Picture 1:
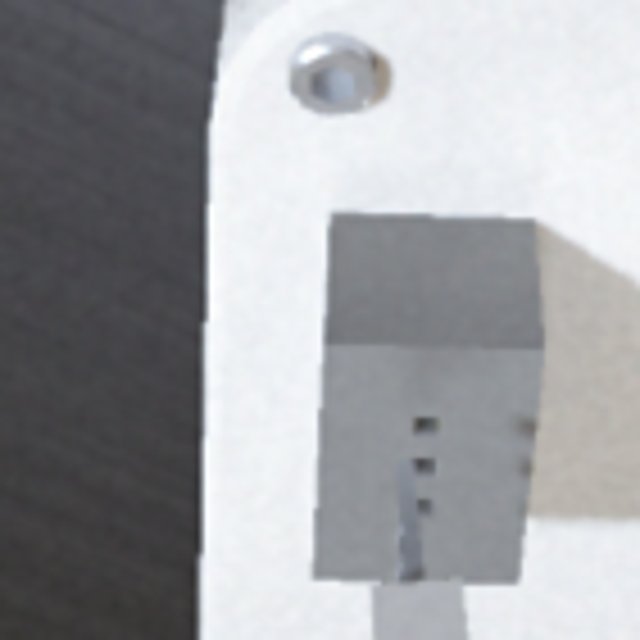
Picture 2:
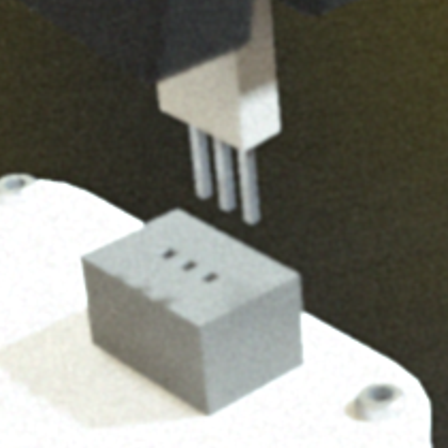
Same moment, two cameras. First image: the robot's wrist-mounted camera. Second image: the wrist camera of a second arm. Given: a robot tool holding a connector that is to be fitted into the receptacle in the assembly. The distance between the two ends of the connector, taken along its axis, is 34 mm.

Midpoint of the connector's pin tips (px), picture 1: [405, 515]
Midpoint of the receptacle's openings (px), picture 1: [424, 469]
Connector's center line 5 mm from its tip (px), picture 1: [413, 610]
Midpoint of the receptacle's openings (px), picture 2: [187, 264]
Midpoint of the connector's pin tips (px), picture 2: [228, 207]
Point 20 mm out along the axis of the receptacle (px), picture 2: [161, 26]
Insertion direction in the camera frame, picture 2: [0.00, 0.84, 0.54]
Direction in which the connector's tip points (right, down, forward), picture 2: [-0.01, 0.79, 0.62]
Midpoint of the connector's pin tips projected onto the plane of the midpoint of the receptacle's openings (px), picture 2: [235, 279]
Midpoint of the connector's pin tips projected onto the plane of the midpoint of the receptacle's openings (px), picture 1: [405, 398]

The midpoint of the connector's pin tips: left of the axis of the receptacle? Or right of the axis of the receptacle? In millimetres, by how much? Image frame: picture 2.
Right, 3.5 mm

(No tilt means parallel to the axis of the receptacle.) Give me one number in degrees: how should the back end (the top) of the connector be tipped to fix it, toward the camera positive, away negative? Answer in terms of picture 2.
-5°

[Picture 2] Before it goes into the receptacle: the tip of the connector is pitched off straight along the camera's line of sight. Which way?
Away from the lens

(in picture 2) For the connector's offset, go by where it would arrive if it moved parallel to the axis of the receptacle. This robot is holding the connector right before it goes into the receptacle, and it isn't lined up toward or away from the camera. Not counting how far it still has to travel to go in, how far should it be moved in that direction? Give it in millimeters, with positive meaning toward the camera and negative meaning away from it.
-2.8 mm

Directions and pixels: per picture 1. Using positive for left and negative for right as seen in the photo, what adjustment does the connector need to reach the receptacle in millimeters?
-0.9 mm
